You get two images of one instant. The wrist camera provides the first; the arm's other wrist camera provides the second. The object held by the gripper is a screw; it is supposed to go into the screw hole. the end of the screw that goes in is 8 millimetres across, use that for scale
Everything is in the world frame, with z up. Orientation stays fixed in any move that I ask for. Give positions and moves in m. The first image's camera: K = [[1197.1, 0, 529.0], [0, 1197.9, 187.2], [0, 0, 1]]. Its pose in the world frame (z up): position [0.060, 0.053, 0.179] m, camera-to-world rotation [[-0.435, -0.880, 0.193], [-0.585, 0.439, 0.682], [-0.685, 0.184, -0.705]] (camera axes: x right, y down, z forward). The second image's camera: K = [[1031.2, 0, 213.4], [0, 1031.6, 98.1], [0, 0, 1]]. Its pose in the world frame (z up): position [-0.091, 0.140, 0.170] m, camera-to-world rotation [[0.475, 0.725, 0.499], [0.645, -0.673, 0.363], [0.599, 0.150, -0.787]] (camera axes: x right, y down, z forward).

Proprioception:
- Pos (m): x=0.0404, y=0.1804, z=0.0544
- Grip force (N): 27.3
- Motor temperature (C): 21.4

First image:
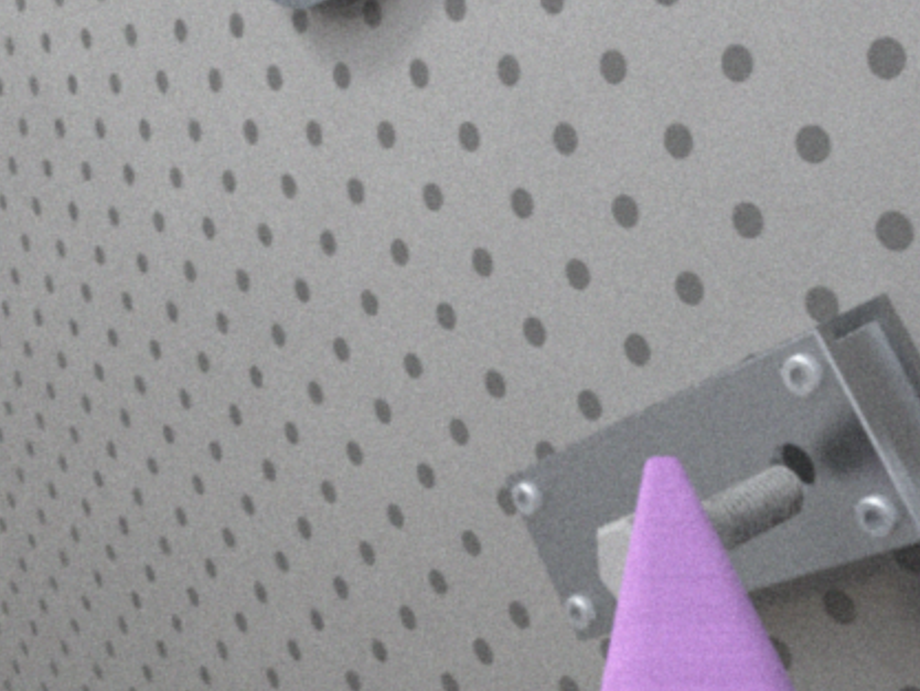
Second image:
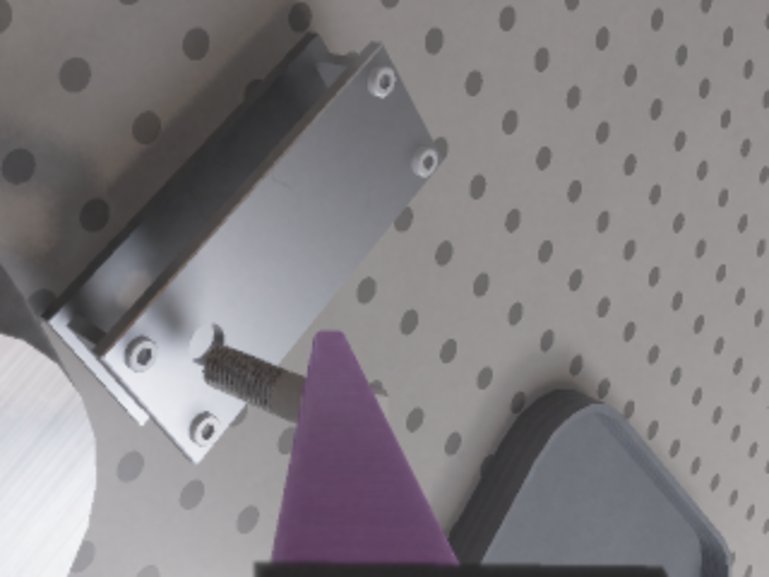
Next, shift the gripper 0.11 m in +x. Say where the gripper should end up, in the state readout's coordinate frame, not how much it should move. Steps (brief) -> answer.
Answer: Now at x=0.0404, y=0.1804, z=0.0544
Move by x=0.1100, y=0.0000, z=0.0000
x: 0.0404 + 0.1100 = 0.1504
y: 0.1804 + 0.0000 = 0.1804
z: 0.0544 + 0.0000 = 0.0544
Final answer: x=0.1504, y=0.1804, z=0.0544

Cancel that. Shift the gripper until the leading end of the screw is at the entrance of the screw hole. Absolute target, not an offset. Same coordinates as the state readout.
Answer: x=0.0421, y=0.1834, z=0.0468

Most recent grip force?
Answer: 27.3 N
